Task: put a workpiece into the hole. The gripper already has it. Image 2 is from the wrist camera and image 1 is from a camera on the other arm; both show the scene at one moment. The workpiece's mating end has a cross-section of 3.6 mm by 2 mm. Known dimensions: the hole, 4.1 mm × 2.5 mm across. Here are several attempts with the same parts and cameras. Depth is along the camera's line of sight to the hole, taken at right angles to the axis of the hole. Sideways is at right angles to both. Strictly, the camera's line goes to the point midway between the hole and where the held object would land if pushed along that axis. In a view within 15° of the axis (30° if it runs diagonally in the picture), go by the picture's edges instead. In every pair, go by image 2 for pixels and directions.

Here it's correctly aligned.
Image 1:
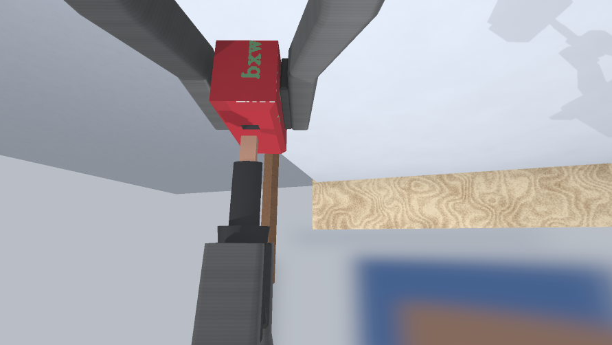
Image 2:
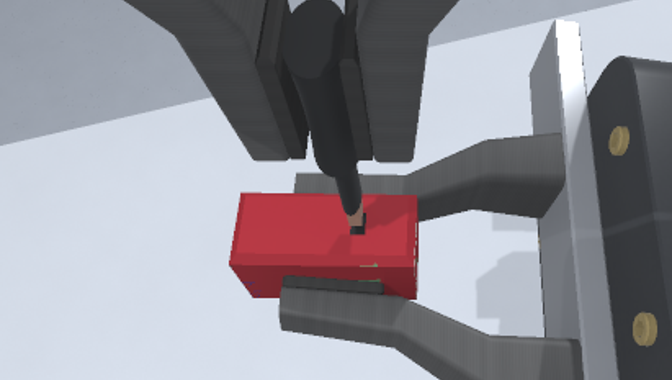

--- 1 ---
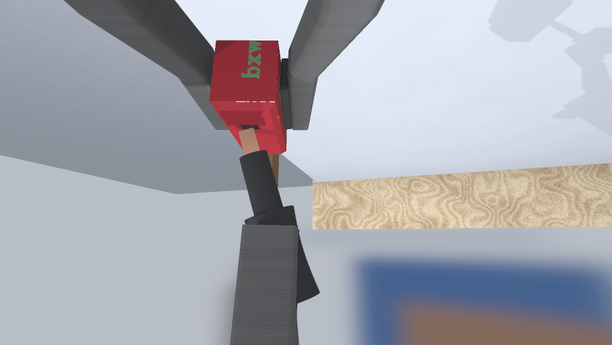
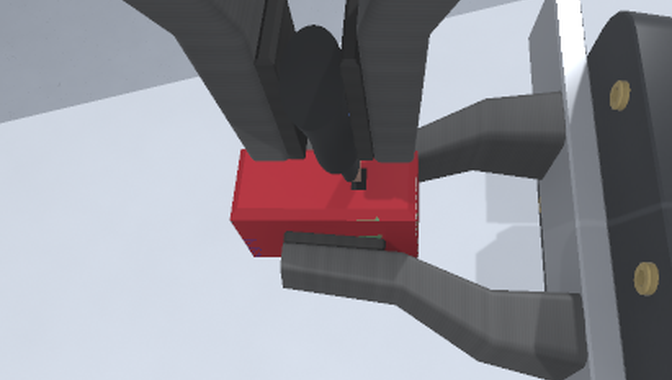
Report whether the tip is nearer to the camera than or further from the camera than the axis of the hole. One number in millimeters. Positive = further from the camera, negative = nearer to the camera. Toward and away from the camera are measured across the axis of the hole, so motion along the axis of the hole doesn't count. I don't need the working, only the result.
1.1
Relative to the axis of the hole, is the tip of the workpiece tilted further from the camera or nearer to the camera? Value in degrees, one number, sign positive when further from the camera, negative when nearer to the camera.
18
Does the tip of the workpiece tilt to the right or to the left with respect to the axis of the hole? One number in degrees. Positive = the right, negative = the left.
3
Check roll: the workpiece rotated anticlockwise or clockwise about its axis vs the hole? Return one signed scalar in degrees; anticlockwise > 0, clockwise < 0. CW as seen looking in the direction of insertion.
0
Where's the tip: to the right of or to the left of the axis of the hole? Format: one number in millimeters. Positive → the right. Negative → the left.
-0.4
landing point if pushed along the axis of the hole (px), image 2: x=355, y=173
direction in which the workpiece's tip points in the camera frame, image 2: [-0.01, 0.11, 0.99]

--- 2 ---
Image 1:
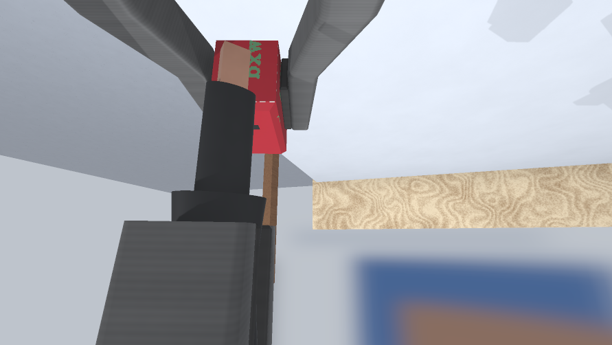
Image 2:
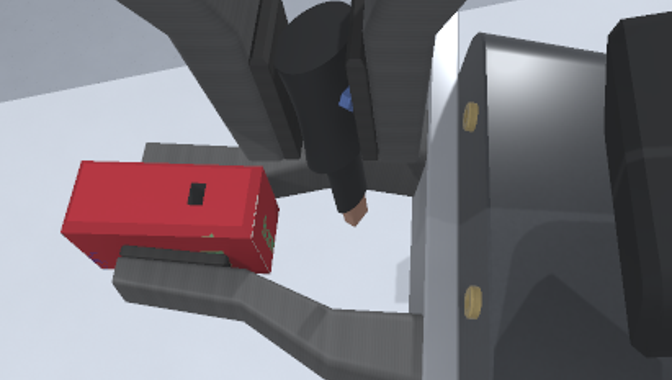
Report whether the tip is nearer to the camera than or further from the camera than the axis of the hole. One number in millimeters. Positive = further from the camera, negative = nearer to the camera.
-14.0
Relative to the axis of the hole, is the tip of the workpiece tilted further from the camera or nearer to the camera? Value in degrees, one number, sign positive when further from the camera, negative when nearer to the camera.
-1
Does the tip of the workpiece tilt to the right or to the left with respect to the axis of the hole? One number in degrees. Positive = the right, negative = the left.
2
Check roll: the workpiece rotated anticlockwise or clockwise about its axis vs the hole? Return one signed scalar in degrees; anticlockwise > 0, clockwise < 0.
-32
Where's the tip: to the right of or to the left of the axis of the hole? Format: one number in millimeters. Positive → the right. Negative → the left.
21.9
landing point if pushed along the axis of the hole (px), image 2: x=356, y=217
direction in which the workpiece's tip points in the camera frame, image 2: [0.00, 0.42, 0.91]

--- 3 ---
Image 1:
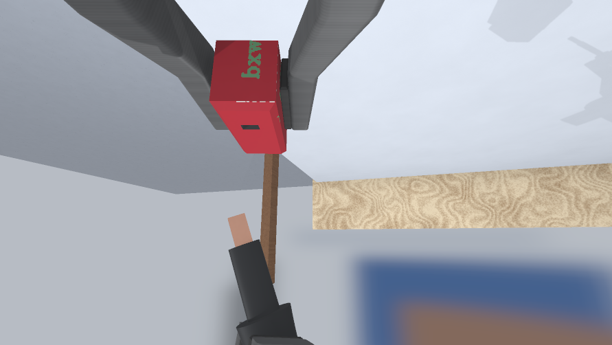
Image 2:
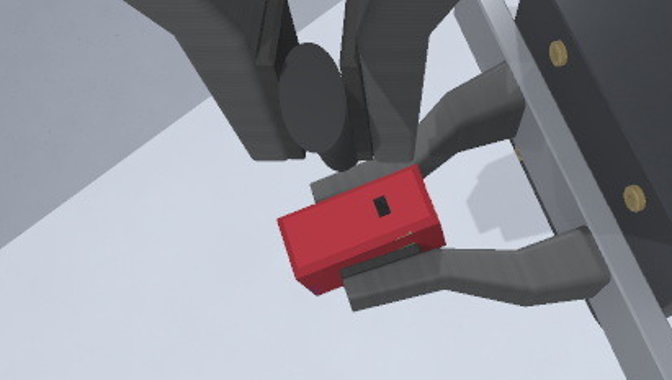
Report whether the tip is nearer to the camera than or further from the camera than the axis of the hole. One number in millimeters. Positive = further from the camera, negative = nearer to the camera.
1.8
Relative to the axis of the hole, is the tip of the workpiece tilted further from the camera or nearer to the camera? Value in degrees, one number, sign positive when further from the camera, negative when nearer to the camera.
20
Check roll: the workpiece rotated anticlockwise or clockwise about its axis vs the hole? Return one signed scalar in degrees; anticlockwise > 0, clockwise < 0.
-15
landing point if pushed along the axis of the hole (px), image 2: x=378, y=198
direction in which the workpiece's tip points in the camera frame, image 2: [-0.02, -0.04, 1.00]
